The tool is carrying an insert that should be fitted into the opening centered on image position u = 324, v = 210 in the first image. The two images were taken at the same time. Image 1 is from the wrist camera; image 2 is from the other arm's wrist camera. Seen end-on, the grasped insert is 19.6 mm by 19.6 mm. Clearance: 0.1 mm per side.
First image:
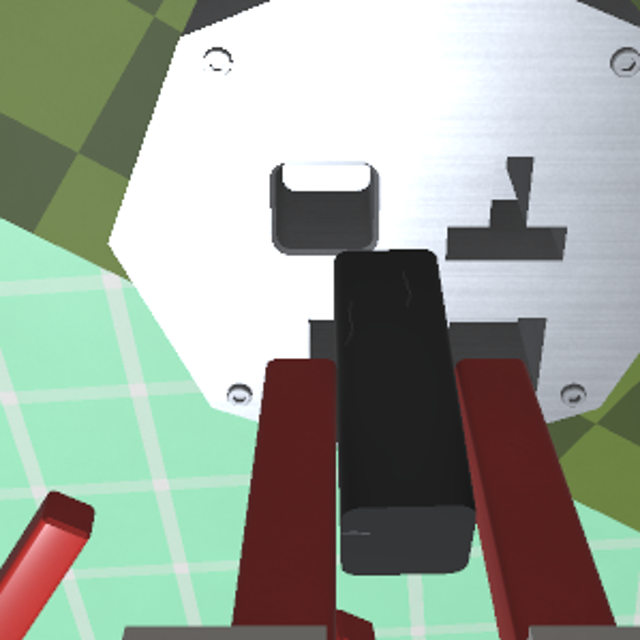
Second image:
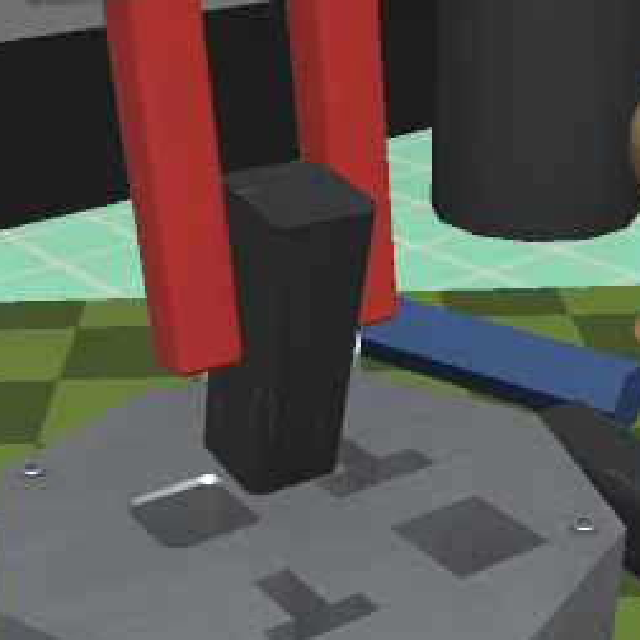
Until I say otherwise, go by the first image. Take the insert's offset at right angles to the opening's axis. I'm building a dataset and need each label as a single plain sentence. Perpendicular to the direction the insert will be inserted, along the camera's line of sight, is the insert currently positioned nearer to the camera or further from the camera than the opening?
It is positioned further from the camera.
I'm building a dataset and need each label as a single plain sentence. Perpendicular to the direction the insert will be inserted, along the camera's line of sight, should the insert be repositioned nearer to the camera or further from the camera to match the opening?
It should be repositioned nearer to the camera.
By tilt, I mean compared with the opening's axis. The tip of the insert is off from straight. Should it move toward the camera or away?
away
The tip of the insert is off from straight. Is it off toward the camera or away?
toward
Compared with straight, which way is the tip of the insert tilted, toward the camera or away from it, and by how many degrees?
Toward the camera, 11°
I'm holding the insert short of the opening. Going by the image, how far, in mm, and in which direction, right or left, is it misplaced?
11.3 mm, right
